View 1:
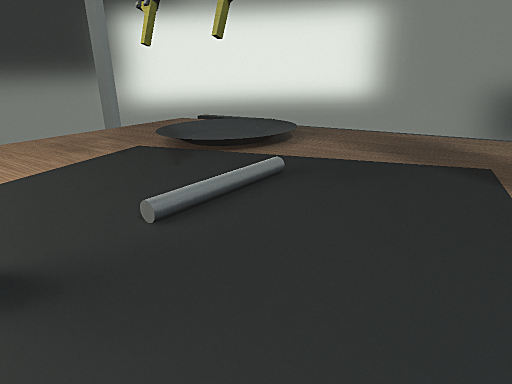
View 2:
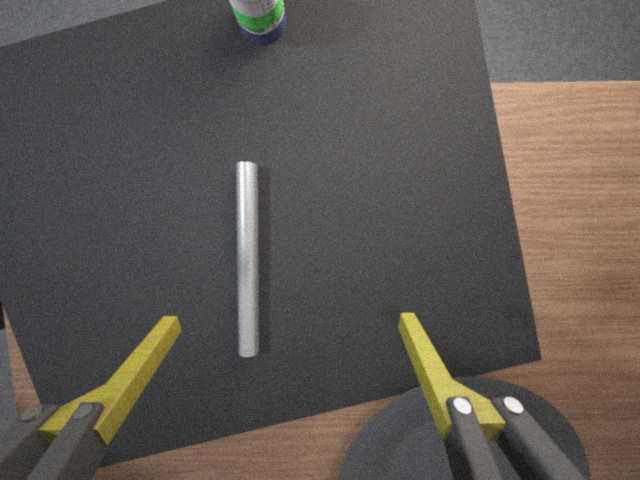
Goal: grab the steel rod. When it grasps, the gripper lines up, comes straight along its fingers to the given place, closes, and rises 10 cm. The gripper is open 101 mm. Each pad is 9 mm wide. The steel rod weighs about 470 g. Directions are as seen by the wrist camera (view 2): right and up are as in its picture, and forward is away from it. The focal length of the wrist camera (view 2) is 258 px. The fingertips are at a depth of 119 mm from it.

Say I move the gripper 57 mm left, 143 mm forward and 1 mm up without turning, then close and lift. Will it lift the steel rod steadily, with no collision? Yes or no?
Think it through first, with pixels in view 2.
Open fingertips: [199, 276] and [299, 275]
Their height above the table: 8 mm
Way in: clear.
The fingers overlap it by 15 mm from their tips.
Width at the pads: 19 mm
Once gripped, the pads press on it head-on.
Weight: about 470 g
Center of mass: [247, 261]
The pads can hold that.
Answer: Yes

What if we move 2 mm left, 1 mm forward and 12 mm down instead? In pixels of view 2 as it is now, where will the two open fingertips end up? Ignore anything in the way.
[175, 348] and [393, 345]

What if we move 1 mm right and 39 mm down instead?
[180, 408] and [401, 404]

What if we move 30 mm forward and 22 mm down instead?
[207, 345] and [383, 343]

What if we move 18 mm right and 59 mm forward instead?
[252, 296] and [399, 294]
